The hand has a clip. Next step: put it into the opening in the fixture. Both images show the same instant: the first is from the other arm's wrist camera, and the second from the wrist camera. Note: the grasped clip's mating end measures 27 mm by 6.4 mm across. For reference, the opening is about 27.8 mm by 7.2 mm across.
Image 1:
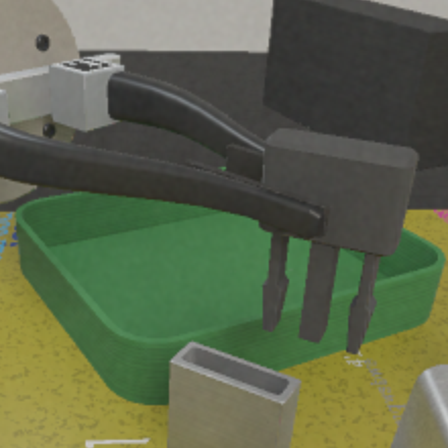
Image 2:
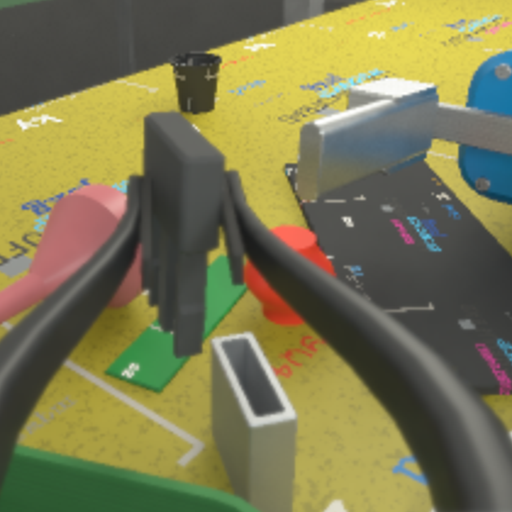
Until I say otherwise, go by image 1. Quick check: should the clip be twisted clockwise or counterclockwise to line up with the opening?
clockwise
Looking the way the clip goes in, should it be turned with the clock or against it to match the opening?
With it
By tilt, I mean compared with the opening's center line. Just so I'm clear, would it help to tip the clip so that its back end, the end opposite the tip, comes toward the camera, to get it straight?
No
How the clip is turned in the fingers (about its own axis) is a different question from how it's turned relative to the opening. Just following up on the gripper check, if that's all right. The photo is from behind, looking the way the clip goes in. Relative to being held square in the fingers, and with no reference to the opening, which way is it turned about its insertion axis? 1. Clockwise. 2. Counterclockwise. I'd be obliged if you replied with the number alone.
2
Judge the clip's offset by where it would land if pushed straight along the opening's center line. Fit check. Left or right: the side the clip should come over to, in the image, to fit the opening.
Left
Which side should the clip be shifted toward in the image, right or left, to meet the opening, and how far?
Left, 17.9 mm
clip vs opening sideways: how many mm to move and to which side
17.9 mm, left
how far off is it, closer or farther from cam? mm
farther, 9.7 mm
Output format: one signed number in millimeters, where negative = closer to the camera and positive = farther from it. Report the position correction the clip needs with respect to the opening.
-9.7
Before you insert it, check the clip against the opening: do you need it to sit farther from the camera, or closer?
Closer
